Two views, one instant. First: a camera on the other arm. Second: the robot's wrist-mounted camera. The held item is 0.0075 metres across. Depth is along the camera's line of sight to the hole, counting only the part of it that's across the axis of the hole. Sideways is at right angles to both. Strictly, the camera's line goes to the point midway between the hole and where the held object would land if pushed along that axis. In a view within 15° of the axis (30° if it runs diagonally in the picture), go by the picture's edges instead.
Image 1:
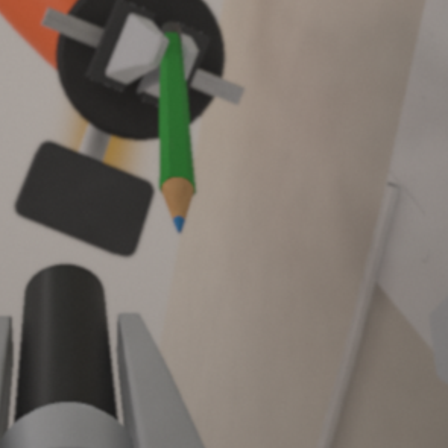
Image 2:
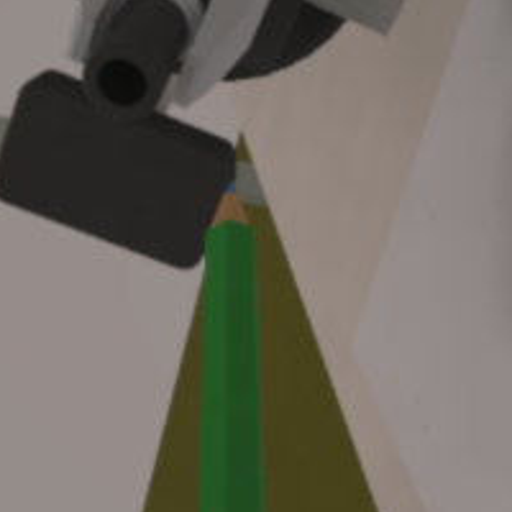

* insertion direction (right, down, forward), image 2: [0.13, -0.60, 0.79]
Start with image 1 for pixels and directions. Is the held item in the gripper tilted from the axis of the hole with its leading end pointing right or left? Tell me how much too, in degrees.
left, 11°
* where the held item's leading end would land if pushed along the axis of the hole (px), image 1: (196, 283)
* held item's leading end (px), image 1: (179, 231)
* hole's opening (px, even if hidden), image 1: (64, 294)
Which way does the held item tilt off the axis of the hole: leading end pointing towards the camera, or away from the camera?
away
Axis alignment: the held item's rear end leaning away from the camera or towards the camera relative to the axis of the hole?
towards
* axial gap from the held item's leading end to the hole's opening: 12.6 mm
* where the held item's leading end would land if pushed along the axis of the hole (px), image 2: (241, 144)
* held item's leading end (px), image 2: (230, 184)
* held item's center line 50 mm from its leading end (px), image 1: (173, 103)
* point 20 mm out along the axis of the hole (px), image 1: (63, 216)
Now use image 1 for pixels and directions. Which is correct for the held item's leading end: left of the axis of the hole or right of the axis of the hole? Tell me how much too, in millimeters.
right, 21.1 mm
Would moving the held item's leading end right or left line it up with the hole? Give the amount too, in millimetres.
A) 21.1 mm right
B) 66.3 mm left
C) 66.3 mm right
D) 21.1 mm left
D
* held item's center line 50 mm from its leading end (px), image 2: (231, 467)
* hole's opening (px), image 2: (121, 83)
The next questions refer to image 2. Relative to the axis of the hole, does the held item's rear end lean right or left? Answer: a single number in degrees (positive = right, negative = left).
10
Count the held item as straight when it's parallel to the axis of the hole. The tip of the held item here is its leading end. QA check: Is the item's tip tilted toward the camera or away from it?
The tip is tilted 3° toward the camera.
